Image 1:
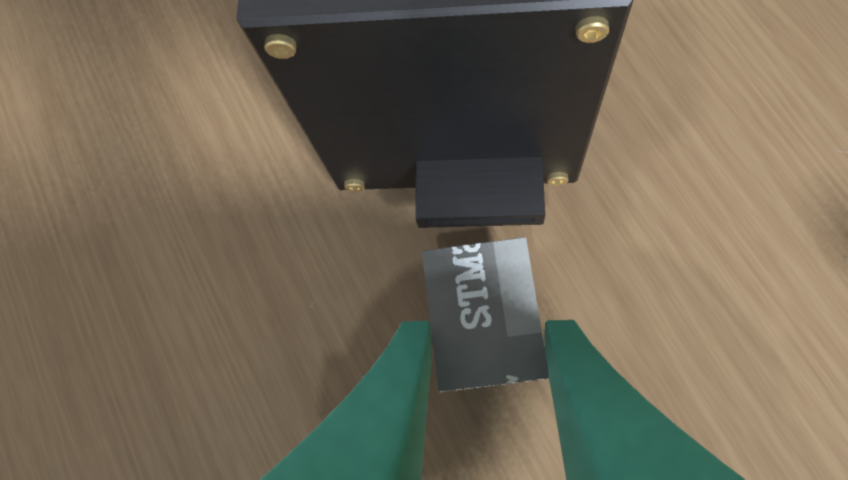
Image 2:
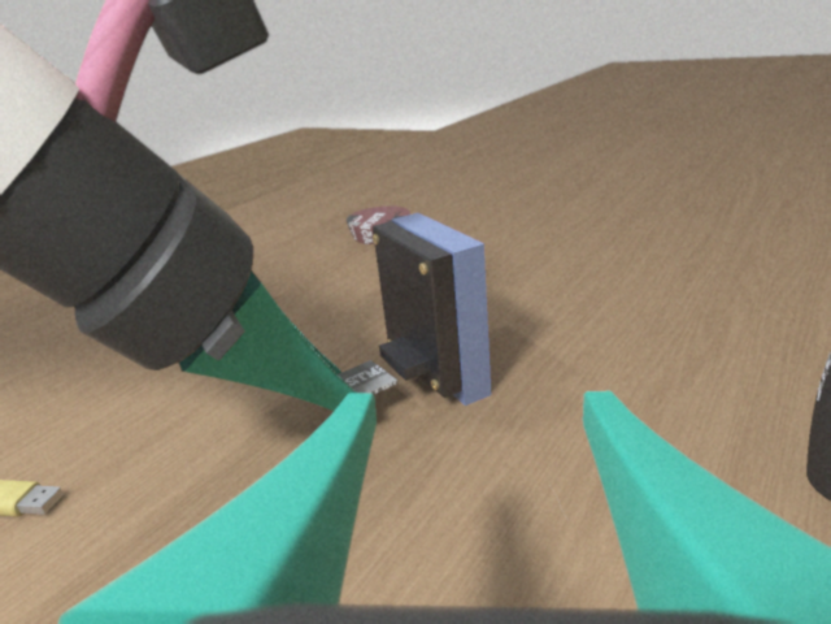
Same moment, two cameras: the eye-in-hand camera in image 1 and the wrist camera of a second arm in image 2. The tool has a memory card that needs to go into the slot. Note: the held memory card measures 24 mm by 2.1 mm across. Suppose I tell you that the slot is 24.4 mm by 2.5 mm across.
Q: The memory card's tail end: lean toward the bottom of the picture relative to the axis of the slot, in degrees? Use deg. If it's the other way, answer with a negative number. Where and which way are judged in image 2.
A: 4.0
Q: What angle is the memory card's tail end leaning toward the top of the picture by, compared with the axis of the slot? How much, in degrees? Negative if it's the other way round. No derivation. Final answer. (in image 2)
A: -4.0
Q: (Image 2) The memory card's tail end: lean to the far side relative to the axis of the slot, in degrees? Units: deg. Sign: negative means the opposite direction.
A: -5.5
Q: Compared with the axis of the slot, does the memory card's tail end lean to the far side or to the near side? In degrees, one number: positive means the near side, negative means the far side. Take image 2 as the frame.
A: 5.5
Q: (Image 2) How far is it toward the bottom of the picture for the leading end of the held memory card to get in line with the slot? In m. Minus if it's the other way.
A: -0.0026
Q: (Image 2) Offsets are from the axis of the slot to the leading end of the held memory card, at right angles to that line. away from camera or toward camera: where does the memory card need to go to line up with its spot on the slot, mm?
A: toward camera, 3.7 mm
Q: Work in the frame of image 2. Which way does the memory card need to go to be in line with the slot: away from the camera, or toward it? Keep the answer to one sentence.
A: It needs to go toward the camera.
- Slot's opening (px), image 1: [480, 221]
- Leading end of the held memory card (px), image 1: [473, 244]
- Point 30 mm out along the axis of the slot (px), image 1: [482, 354]
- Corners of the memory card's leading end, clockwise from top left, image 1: [421, 250], [525, 236], [525, 239], [422, 253]
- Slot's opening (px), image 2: [391, 362]
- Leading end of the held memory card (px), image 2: [383, 371]
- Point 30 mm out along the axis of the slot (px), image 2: [335, 382]
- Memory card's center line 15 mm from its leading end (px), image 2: [357, 382]
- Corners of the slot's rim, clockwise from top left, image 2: [380, 350], [402, 371], [403, 375], [381, 354]
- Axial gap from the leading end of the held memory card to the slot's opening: 0.0042 m
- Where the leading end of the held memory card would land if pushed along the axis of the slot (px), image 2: [391, 368]
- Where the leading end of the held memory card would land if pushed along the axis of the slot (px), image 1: [473, 227]
